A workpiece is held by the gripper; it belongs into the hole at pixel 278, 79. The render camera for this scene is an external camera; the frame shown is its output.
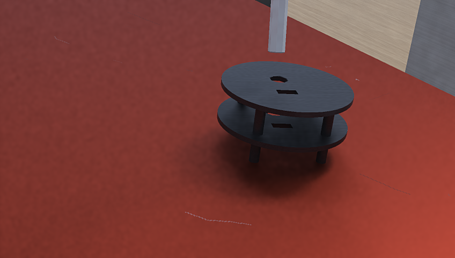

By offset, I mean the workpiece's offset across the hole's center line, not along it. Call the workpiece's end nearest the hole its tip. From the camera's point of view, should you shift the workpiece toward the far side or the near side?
The far side
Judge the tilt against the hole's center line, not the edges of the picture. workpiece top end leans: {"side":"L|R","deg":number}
{"side":"L","deg":5}
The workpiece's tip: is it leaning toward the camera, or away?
toward
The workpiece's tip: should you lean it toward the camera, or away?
away
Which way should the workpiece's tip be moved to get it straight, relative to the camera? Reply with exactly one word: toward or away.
away
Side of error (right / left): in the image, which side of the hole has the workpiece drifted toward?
Left
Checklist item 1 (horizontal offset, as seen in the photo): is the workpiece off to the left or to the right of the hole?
Left
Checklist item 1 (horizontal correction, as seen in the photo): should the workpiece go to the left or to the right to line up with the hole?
Right
